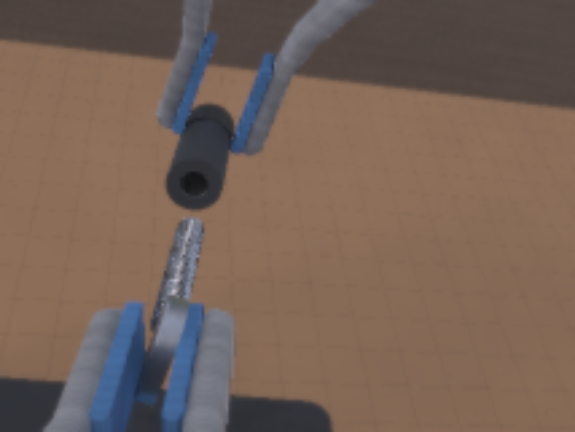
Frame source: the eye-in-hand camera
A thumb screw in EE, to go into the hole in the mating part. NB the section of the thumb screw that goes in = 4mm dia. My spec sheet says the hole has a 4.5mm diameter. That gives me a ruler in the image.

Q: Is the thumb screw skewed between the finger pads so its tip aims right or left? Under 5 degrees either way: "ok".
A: ok

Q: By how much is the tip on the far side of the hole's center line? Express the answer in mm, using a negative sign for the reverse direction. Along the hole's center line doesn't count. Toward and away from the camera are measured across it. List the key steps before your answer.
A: Tip at (190, 228), hole at (194, 185)
Gap along the axis ≈ 23.0 mm
Pushed straight in, it lands at (208, 158)
Its miss has a component of 29.4 px closer to the camera
Scale that way ≈ 5.37 px/mm
Offset = 29.4 / 5.37 = 5.5 mm
Answer: -5.5

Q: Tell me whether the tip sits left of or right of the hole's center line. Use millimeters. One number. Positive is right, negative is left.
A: 1.2
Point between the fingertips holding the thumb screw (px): (166, 327)
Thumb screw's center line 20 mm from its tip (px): (169, 314)
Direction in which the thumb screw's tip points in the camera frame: [-0.03, -0.34, 0.94]
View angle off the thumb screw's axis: 31 degrees
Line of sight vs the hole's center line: 28 degrees
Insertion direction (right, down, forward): [-0.03, -0.34, 0.94]
